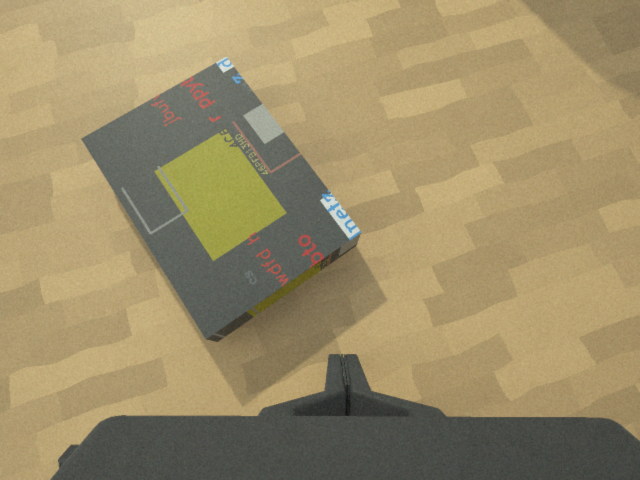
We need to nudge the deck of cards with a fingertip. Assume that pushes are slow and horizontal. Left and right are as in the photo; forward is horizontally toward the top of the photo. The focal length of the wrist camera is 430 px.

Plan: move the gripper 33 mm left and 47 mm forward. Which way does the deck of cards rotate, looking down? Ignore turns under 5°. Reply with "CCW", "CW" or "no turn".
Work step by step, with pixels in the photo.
The push goes from (342, 370) to (253, 241).
In the photo, it goes mostly up.
The center of mass is at (222, 193).
The push's line passes through the center of mass.
Pushing up, through the center of mass, slides it with almost no turn.
Answer: no turn
